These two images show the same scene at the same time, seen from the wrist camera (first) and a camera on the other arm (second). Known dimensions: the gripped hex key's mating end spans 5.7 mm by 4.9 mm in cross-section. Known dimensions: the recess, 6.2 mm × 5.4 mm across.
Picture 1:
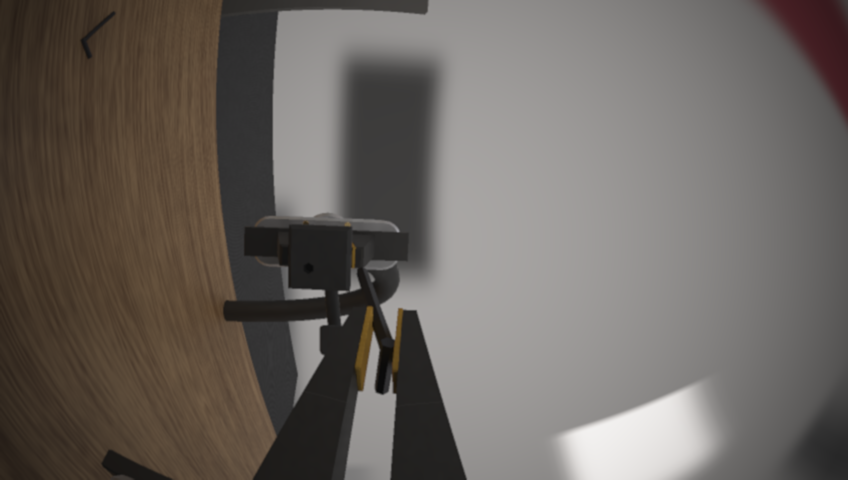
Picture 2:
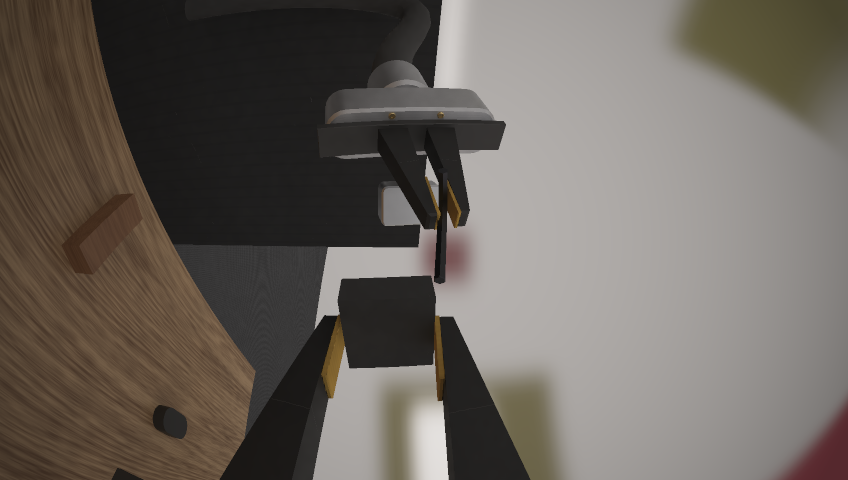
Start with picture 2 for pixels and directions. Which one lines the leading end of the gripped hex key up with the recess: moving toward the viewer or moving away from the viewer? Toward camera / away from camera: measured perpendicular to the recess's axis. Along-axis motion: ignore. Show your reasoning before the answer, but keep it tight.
Picture 2: tip at [439, 280], recess at [374, 299]
Picture 1: tip at [361, 271], recess at [308, 268]
Let g be the gap along the axis, d the offset away from picture 2's camera, and s the offset to the right in picture 2
s ≈ 28.3 mm
In picture 2 it looks 9.4 mm out along the axis: 0.59 g - 0.79 d + 0.14 s = 9.4
In picture 1 it looks 18.9 mm across the axis (down is positive): -0.65 d + 0.76 s = 18.9
Solving: g = 14.6 mm, d = 4.0 mm
Final answer: toward
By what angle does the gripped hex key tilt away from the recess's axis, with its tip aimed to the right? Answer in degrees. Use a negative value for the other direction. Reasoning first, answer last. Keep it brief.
Tip at [439, 280]
50 mm back along its center line: [442, 210]
If it were straight, that would be at [427, 232]
The difference has a component of 16.5 px to the right
At about 1.78 px/mm, that's 16.5 / 1.78 = 9.3 mm
Its tail end leans asin(9.3 / 50) = 11° that way, so its tip points to the left
Final answer: -11
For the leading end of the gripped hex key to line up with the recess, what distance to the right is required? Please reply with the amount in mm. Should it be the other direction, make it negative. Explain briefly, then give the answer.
Tip at [439, 280], recess at [374, 299]
Gap along the axis ≈ 14.7 mm
Pushed straight in, it lands at [444, 300]
Its miss has a component of 70.3 px to the right
Scale that way ≈ 2.49 px/mm
Offset = 70.3 / 2.49 = 28.2 mm
Final answer: -28.2
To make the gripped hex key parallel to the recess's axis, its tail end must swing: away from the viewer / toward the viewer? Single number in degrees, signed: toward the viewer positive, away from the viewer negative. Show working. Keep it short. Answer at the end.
Tip at [439, 280]
50 mm back along its center line: [442, 210]
If it were straight, that would be at [427, 232]
The difference has a component of 23.2 px toward the viewer
At about 1.63 px/mm, that's 23.2 / 1.63 = 14.2 mm
Its tail end leans asin(14.2 / 50) = 16° that way, so its tip points away from the viewer
Final answer: -16
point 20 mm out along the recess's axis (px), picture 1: [301, 274]
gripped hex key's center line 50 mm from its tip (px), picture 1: [382, 334]
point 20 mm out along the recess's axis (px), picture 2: [375, 273]
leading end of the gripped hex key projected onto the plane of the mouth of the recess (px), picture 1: [361, 267]
